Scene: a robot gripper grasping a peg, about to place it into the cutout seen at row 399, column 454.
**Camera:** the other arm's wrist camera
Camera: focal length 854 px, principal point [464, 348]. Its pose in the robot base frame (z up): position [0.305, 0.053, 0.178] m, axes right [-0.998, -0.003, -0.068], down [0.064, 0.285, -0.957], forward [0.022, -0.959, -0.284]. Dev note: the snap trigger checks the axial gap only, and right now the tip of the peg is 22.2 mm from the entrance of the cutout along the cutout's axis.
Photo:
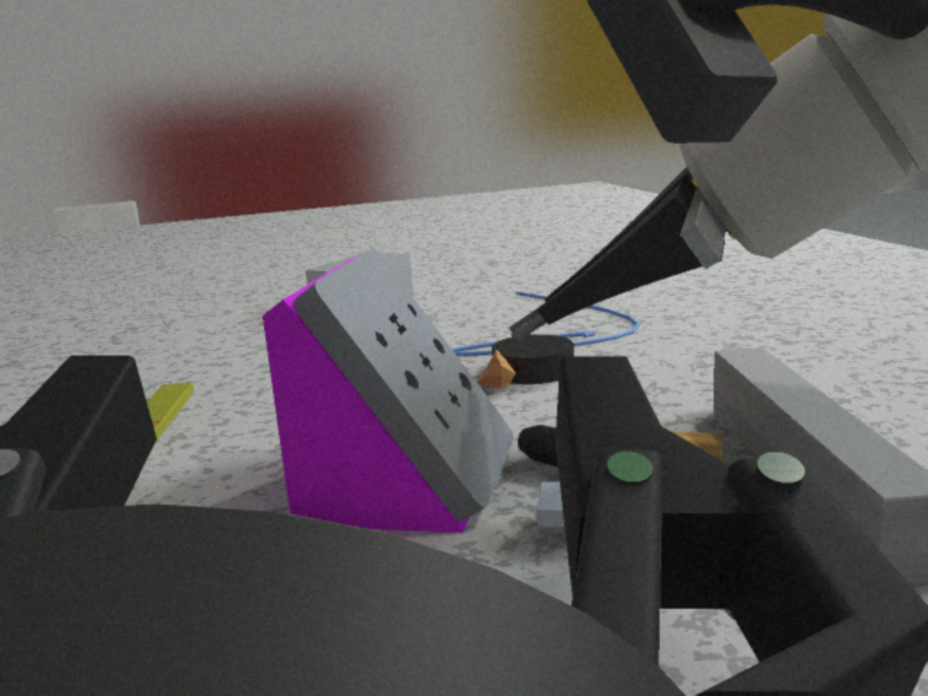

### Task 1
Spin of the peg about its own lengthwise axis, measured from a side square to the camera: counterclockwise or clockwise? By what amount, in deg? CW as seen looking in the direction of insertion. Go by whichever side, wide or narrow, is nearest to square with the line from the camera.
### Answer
Can't tell exactly from this view: somewhere between 12° clockwise and 28° counterclockwise. A closer look or another angle would help.

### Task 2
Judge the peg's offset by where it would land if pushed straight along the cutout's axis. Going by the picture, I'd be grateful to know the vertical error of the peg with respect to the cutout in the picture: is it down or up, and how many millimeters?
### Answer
Up, 9 mm

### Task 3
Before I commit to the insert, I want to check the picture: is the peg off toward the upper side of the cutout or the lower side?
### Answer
It's off toward the upper side in the picture.

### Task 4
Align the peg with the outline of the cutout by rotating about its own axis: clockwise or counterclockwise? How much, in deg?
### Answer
Can't tell exactly from this view: probably between 6° clockwise and 34° counterclockwise. I'd look again from closer, or from another side.

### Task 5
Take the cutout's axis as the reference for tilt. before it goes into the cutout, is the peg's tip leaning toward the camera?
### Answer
no

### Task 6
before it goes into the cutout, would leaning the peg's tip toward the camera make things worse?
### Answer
no

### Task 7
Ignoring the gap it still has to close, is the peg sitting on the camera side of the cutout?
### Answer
No

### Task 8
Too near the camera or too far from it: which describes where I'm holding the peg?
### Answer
Too far from it.

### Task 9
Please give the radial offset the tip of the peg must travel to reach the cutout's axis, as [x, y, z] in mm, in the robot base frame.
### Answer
[7.7, 42.8, -1.7]

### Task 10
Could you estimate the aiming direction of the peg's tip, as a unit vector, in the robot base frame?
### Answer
[0.77, -0.31, -0.55]

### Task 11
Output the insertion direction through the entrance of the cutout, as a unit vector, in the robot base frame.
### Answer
[0.82, -0.17, -0.55]
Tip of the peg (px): [513, 334]
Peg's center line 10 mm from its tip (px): [531, 322]
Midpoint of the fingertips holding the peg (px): [547, 310]
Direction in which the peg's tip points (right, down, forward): [-0.73, 0.49, 0.47]
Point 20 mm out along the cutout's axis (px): [495, 372]
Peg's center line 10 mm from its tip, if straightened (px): [532, 321]
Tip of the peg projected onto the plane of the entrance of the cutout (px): [473, 361]
